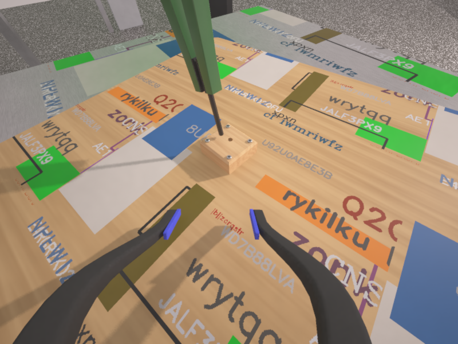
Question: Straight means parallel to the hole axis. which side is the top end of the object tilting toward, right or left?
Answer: left
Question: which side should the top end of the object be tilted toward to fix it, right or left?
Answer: right
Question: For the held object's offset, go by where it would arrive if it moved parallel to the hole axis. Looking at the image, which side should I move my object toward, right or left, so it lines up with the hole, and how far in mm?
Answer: Right, 8.0 mm
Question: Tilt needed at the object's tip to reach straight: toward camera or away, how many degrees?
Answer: Away, 13°
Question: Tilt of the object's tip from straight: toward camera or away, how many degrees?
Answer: Toward, 13°
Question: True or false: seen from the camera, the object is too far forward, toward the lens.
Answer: False
